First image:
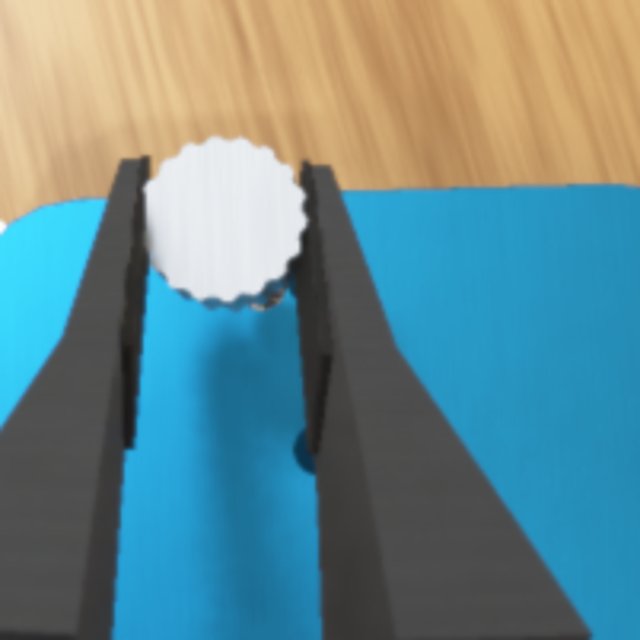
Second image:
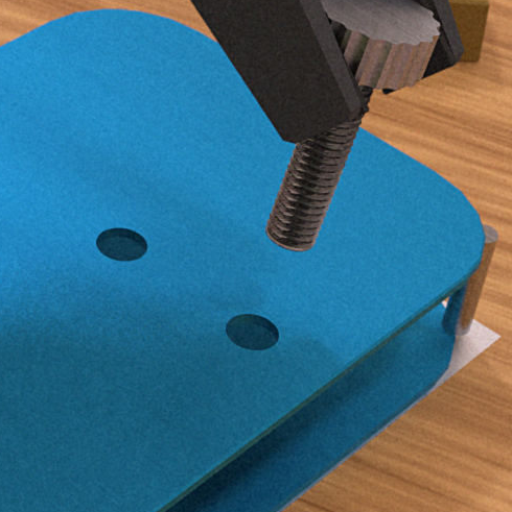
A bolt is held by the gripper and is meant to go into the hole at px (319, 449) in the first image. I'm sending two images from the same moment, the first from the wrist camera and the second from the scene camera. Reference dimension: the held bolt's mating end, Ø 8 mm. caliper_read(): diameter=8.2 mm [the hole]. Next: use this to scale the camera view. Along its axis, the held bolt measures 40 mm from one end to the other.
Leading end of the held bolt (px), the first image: x=261, y=284
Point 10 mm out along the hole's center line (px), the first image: x=327, y=448
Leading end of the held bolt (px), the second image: x=289, y=237
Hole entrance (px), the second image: x=121, y=244
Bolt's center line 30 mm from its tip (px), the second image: x=353, y=68
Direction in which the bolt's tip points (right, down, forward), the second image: [-0.25, 0.80, 0.55]
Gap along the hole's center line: 12.3 mm
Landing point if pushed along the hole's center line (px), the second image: x=275, y=298
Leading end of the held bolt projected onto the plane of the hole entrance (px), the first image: x=256, y=297
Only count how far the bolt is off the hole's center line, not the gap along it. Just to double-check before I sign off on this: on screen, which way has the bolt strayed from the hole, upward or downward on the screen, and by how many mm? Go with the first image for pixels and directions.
Upward, 24.0 mm
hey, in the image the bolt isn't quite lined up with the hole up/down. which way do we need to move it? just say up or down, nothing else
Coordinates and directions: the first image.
down
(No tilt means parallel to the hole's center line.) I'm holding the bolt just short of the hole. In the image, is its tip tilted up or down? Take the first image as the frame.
Down
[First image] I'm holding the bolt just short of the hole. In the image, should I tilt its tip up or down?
Up
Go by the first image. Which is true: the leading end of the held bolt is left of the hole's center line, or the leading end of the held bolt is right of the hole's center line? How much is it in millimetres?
Left, 9.6 mm
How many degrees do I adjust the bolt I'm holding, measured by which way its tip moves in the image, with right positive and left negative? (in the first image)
-10°
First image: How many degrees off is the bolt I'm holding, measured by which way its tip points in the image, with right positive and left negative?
10°
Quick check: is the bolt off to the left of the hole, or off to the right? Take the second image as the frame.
It's off to the right.
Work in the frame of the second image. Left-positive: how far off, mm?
-25.1 mm
